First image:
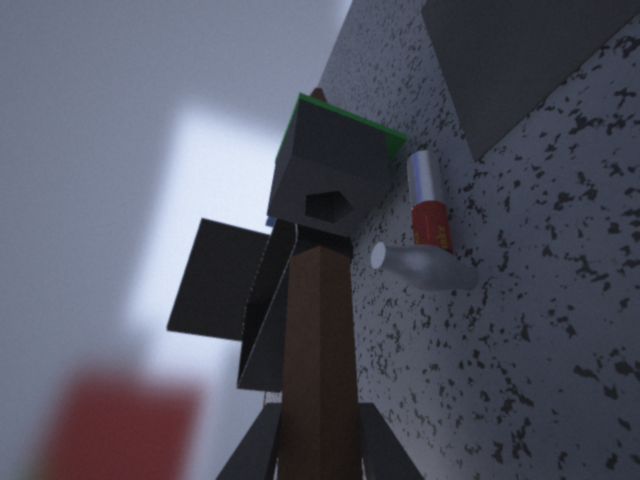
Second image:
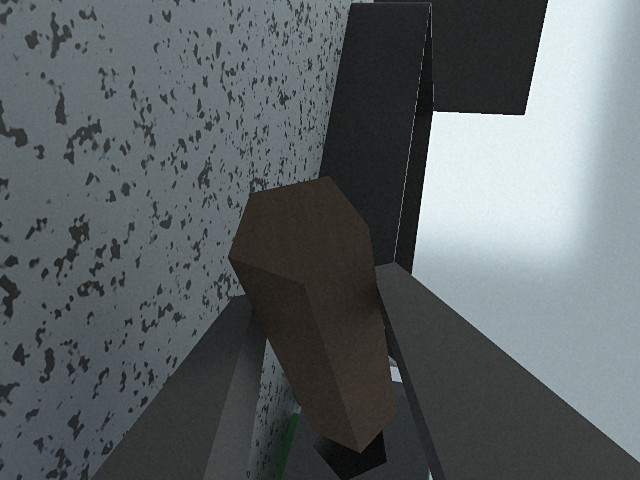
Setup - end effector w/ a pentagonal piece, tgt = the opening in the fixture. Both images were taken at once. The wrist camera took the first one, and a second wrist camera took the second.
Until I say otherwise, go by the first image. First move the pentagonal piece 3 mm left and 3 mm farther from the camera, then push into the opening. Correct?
No. That move goes the wrong way. Tilt the pentagonal piece's rear end 3° left, pivoting on its leading end. Turn it 22° clockwise, as seen from its rear end. Move the pentagonal piece 3 mm right and 3 mm farther from the camera. Then slide it straight in.
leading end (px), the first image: [319, 261]
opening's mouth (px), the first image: [327, 207]
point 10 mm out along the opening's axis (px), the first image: [327, 218]
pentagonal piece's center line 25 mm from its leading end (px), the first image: [319, 300]
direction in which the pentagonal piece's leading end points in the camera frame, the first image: [0.00, -0.84, 0.55]
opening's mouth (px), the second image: [351, 441]
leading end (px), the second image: [352, 408]
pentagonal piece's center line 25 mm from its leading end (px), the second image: [344, 382]
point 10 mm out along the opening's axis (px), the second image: [350, 434]
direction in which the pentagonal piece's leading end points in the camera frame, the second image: [0.17, 0.64, 0.75]
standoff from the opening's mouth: 46 mm
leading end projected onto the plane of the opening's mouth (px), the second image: [359, 446]
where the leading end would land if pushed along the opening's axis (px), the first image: [322, 204]
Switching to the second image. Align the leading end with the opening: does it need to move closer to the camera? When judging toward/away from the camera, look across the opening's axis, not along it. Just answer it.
no
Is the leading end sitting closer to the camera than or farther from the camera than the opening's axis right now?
closer
